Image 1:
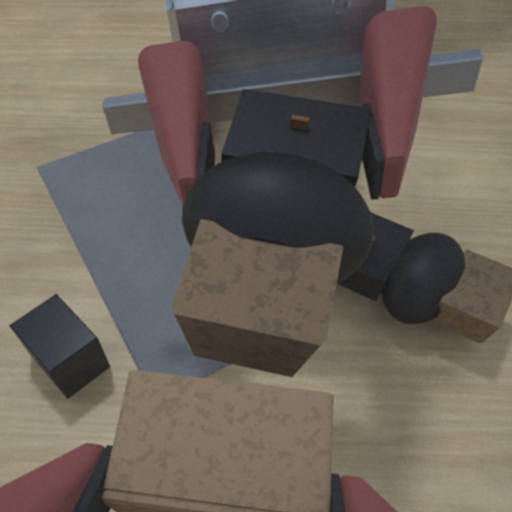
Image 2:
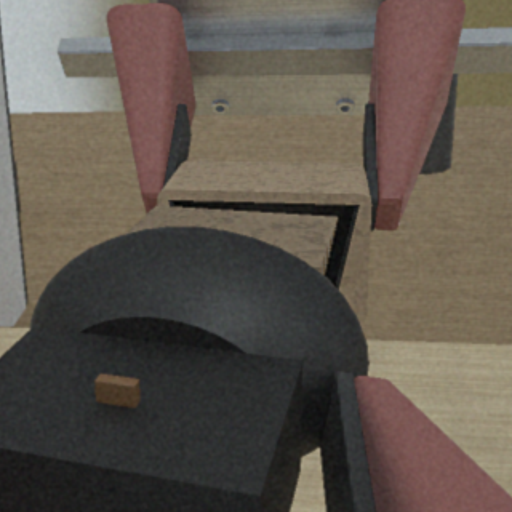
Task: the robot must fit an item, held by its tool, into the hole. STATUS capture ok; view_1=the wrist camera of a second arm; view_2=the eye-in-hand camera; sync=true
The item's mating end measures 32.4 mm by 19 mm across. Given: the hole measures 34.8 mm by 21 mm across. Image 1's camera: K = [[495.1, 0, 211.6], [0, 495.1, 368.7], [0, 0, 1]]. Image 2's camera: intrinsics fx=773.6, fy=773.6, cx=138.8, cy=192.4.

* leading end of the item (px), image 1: [244, 349]
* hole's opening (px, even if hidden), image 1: [229, 404]
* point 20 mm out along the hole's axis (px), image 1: [239, 325]
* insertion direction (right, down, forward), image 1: [-0.13, 0.90, -0.41]
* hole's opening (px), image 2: [261, 257]
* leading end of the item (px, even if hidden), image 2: [245, 259]
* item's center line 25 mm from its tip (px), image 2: [210, 316]
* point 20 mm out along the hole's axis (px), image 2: [252, 297]
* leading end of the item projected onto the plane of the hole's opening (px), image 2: [251, 238]
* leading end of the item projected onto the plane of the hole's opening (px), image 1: [238, 399]
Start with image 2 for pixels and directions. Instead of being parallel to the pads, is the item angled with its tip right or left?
right
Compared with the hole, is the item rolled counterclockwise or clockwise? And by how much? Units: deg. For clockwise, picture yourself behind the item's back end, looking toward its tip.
0°
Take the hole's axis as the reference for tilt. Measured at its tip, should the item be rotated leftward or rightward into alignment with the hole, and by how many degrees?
Leftward, 6°
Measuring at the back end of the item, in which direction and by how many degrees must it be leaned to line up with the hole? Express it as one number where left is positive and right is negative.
-6°
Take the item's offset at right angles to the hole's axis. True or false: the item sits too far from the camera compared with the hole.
False
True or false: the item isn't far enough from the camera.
True
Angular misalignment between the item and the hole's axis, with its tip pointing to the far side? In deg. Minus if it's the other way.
-2
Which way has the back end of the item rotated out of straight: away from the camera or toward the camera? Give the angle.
Away from the camera, 2°
